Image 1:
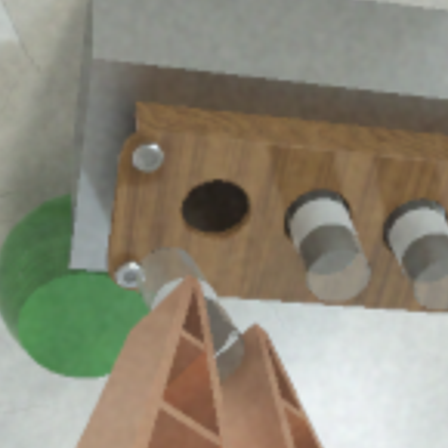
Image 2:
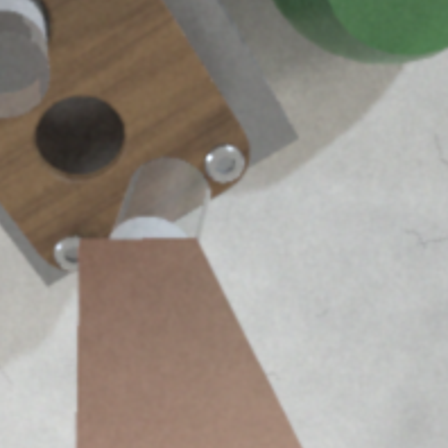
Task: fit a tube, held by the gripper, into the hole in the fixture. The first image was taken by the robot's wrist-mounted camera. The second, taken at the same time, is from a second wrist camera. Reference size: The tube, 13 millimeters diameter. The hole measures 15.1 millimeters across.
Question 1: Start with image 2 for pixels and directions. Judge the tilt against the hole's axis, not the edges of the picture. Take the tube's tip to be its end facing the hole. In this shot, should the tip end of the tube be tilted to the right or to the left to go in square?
It should be tilted to the left.
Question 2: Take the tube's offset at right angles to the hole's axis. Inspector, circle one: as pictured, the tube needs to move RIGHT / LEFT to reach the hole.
Left
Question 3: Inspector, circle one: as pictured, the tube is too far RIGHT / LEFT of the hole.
Right
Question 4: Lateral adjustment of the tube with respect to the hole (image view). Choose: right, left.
Left
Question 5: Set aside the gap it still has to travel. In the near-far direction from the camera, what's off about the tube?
It's too far from the camera.
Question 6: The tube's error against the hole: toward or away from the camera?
Away
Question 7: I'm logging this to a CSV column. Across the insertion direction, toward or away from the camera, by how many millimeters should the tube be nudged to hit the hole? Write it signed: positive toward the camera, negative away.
6.8
